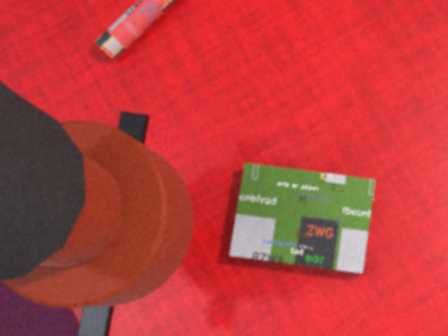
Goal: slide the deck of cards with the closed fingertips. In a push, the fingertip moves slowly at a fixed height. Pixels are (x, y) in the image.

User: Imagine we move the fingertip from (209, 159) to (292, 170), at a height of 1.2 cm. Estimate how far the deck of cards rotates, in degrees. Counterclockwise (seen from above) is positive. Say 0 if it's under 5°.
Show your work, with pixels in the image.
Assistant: In the image, it goes mostly right.
The center of mass is at (304, 218).
The push's line passes above the center of mass.
Pushing right, above the center of mass, turns it clockwise.
Answer: -21
